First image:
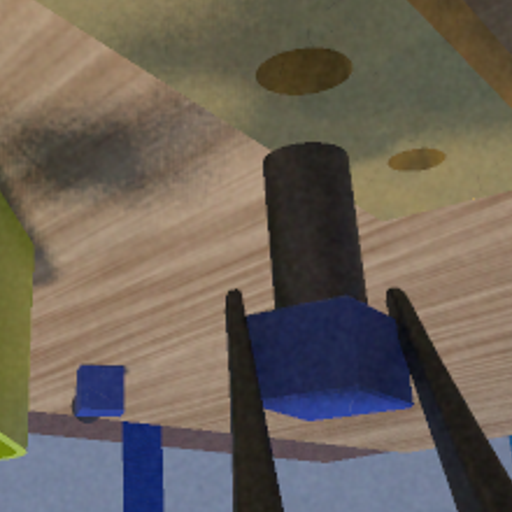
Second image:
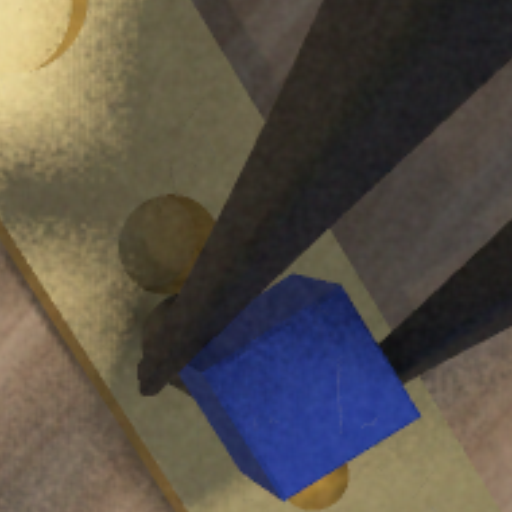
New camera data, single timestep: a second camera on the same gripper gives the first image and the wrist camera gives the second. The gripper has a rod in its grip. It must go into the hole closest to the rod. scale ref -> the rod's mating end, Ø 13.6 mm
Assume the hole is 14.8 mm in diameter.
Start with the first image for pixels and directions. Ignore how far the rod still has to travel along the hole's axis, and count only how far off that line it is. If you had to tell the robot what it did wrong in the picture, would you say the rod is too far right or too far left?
I'd say it's too far left.
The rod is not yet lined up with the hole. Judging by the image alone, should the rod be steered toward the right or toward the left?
Toward the right
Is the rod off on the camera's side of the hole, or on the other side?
the other side
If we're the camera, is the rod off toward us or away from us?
away from us
